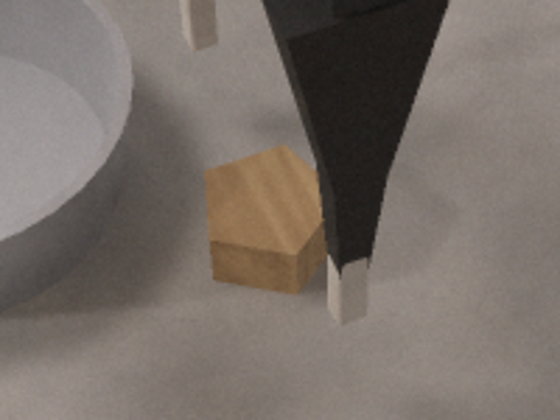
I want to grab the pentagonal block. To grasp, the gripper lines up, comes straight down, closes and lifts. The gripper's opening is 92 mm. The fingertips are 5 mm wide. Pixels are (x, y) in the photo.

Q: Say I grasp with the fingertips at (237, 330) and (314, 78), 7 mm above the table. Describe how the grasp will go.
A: It's held firmly, and lifts cleanly.
